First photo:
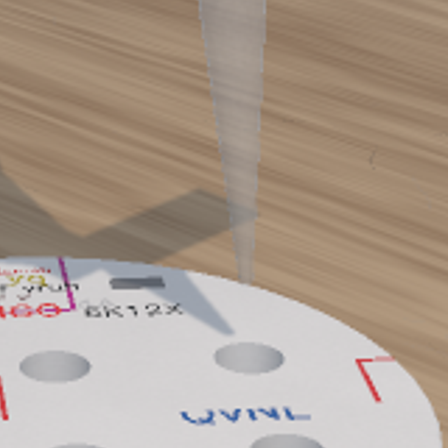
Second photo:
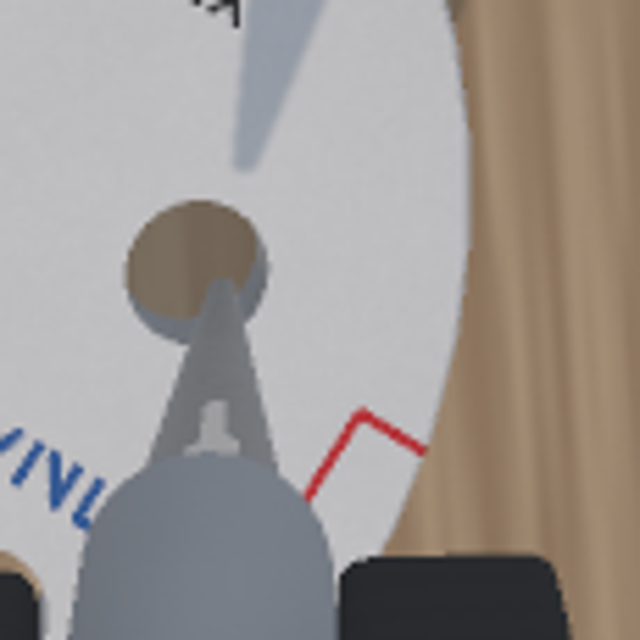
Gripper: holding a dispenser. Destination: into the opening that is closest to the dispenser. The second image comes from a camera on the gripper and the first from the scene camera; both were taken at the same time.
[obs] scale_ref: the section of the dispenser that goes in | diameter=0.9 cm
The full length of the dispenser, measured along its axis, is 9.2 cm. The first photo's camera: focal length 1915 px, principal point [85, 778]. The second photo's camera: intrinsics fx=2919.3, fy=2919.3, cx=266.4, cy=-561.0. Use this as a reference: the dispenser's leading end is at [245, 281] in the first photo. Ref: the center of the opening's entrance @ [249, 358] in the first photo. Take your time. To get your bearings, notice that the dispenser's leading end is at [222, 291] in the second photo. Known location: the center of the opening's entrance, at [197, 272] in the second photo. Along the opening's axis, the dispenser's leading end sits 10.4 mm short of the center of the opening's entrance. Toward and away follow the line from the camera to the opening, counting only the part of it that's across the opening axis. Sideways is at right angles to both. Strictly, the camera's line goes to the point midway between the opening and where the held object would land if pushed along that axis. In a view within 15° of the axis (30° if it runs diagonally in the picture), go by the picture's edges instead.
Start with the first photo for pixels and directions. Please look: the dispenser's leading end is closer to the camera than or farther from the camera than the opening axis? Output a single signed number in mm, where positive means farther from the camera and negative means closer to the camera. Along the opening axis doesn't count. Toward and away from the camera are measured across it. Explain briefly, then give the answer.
The first photo: tip at [245, 281], opening at [249, 358]
The second photo: tip at [222, 291], opening at [197, 272]
Let g be the gap along the axis, d the offset away from the first photo's camera, and s the offset to the right in the first photo
s ≈ -1.1 mm
In the first photo it looks 10.0 mm out along the axis: 0.9 g + 0.44 d = 10.0
In the second photo it looks 1.0 mm across the axis (right is positive): 0.94 d + 0.35 s = 1.0
Solving: g = 10.4 mm, d = 1.5 mm
=> 1.5
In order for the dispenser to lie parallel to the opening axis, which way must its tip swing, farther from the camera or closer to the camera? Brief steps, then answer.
If it were straight, the dispenser would be seen about 66° from end-on
It's seen about 60° from end-on
Its tail end leans 66 - 60 = 6° closer to the camera, so its tip points farther from the camera
=> Closer
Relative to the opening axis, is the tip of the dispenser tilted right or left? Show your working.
Tip at [245, 281]
30 mm back along its center line: [235, 67]
If it were straight, that would be at [260, 56]
The difference has a component of 24.4 px left
At about 8.06 px/mm, that's 24.4 / 8.06 = 3.0 mm
Its tail end leans asin(3.0 / 30) = 6° that way, so its tip points right
=> Right
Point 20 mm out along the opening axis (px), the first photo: [258, 218]
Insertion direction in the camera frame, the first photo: [-0.01, 0.78, 0.62]
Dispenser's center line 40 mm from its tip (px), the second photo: [208, 540]
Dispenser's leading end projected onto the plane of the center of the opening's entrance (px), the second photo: [201, 245]
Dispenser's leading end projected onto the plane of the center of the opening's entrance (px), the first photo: [241, 352]
